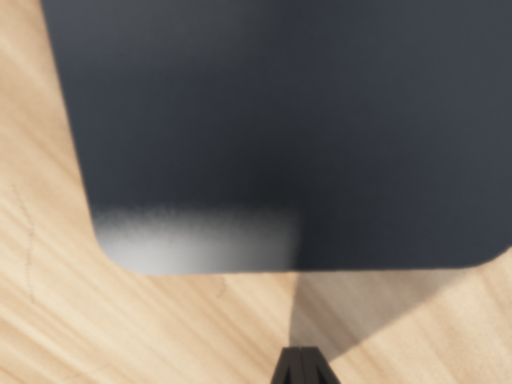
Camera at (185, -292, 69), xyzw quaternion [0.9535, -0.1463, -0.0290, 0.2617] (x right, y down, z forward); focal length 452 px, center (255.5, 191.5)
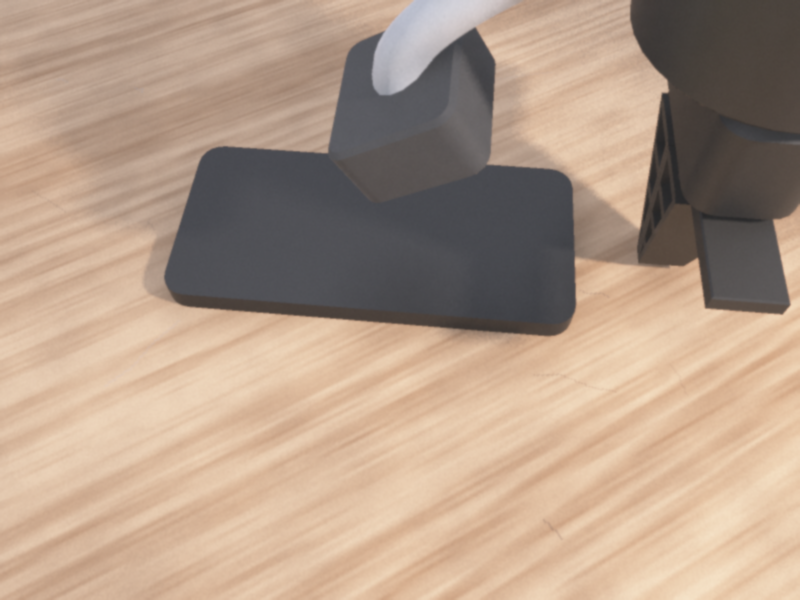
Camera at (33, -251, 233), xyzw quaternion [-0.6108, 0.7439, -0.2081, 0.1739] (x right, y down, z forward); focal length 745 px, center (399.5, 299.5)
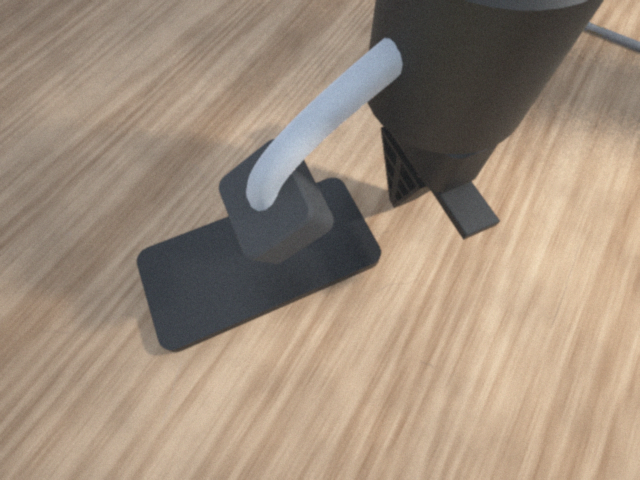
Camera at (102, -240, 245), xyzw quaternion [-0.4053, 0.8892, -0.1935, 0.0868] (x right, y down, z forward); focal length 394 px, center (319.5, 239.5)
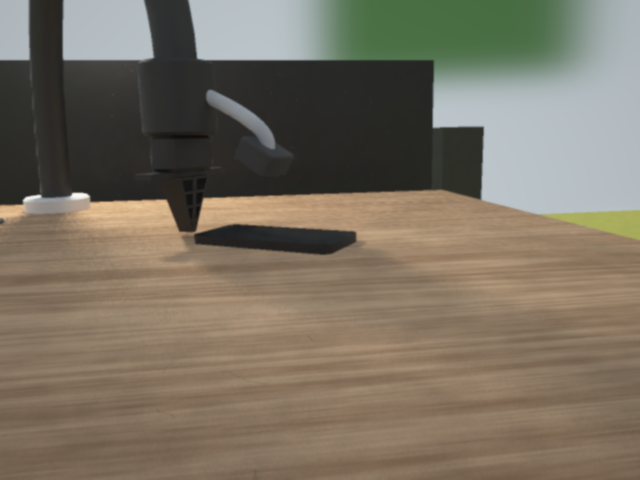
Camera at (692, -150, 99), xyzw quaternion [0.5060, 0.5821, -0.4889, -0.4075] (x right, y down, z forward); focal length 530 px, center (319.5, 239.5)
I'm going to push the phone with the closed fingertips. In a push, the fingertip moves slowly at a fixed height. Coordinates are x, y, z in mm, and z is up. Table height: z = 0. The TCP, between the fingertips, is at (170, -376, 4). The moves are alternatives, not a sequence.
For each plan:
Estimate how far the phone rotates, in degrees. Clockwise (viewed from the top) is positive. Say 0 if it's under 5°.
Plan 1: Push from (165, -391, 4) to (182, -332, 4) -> 0
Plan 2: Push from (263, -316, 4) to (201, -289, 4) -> 9
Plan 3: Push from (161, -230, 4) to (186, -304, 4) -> -15
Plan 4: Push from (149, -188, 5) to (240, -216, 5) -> 33
